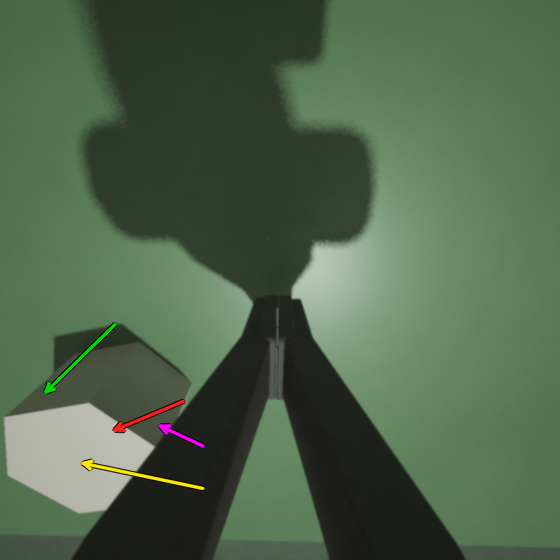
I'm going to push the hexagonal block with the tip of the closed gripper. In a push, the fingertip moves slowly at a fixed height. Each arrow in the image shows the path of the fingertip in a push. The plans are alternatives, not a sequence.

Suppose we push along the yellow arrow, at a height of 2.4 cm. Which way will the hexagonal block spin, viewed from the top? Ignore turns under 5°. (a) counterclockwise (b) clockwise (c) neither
b

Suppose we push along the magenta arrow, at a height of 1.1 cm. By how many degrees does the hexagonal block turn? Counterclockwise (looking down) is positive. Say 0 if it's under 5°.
0
